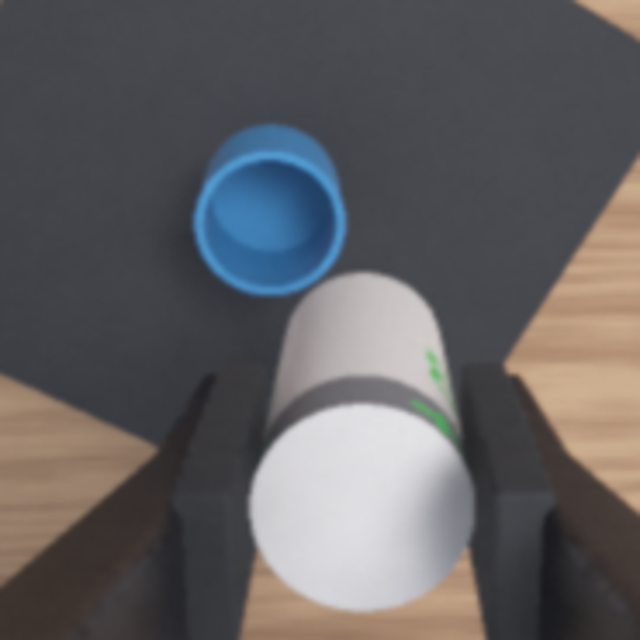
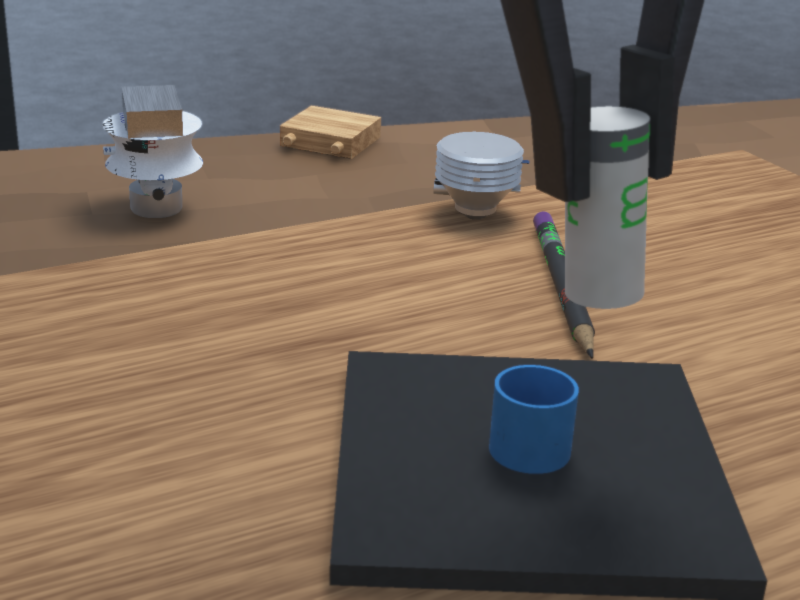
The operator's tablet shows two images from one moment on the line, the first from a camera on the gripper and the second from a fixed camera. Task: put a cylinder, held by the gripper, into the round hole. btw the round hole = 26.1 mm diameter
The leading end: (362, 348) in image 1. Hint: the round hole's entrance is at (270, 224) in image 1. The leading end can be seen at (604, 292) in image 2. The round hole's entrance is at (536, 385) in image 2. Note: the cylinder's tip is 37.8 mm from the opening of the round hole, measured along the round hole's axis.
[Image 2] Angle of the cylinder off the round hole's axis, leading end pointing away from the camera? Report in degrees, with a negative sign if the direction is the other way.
-1

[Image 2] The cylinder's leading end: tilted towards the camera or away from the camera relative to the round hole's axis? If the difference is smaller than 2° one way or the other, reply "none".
none
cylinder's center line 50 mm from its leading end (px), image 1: (362, 475)
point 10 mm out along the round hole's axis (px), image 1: (269, 239)
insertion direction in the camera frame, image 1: [-0.07, -0.32, 0.95]
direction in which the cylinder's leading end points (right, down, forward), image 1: [0.00, -0.24, 0.97]
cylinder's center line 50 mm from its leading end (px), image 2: (606, 147)
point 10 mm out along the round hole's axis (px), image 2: (539, 360)
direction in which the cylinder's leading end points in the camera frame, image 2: [0.05, 0.91, 0.42]
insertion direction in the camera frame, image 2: [-0.04, 0.89, 0.45]
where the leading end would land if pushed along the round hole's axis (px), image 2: (591, 390)
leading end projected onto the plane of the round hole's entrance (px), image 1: (349, 275)

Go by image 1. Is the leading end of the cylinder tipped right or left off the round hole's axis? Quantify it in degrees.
right, 4°

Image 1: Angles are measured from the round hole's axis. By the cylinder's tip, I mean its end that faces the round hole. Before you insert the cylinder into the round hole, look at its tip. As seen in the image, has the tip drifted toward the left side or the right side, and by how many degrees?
The right side, 4 degrees
